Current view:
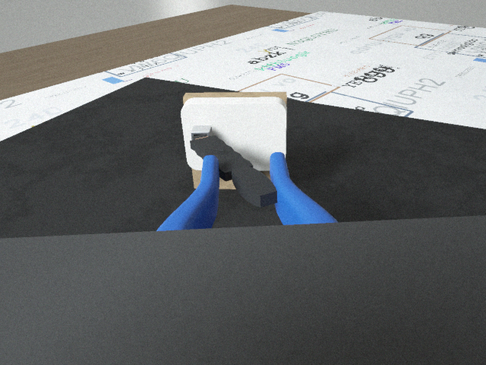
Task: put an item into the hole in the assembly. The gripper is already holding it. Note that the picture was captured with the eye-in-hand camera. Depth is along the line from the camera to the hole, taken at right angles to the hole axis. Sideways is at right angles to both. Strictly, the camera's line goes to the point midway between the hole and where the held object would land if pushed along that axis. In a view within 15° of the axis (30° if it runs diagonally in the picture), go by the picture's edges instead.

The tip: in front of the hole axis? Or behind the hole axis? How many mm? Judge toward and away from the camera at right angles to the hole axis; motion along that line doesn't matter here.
in front, 1.3 mm
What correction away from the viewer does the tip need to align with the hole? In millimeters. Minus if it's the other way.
1.3
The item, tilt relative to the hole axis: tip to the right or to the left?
left
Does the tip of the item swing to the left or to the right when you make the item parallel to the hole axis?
right
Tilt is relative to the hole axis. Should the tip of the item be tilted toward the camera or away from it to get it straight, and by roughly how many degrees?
Toward the camera, 19°
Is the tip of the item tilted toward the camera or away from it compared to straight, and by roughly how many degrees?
Away from the camera, 19°
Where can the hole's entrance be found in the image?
(200, 137)
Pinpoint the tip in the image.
(198, 137)
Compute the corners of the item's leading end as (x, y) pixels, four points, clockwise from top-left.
(192, 136), (204, 133), (205, 139), (193, 141)
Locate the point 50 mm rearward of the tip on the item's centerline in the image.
(245, 178)
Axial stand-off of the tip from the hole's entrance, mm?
3.5 mm
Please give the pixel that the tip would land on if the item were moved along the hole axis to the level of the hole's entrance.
(200, 134)
